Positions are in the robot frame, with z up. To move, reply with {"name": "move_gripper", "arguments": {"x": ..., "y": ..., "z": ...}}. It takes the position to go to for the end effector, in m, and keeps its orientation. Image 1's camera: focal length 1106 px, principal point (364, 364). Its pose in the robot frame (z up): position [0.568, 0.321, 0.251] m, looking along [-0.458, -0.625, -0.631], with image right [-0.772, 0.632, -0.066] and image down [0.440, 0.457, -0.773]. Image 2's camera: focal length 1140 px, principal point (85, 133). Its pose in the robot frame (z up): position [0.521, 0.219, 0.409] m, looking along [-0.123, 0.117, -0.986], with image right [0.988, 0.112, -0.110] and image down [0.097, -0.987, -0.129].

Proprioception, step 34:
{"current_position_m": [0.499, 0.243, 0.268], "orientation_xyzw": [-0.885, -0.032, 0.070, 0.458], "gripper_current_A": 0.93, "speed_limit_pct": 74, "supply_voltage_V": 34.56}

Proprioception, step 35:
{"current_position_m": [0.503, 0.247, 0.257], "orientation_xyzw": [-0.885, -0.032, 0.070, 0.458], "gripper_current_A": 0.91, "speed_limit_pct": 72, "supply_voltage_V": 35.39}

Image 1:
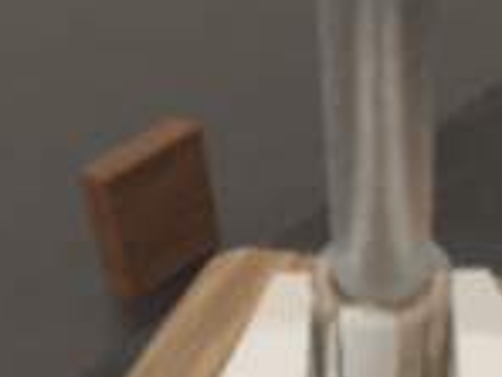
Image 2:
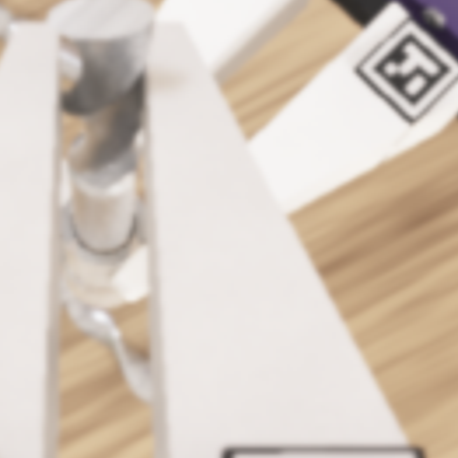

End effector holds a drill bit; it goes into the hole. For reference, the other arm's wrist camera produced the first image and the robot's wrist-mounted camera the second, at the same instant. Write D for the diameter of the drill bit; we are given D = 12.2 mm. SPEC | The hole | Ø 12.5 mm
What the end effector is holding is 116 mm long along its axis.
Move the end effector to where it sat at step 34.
{"name": "move_gripper", "arguments": {"x": 0.499, "y": 0.243, "z": 0.268}}
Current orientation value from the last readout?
[-0.885, -0.032, 0.070, 0.458]
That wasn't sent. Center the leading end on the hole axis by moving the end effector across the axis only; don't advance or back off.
{"name": "move_gripper", "arguments": {"x": 0.503, "y": 0.247, "z": 0.257}}
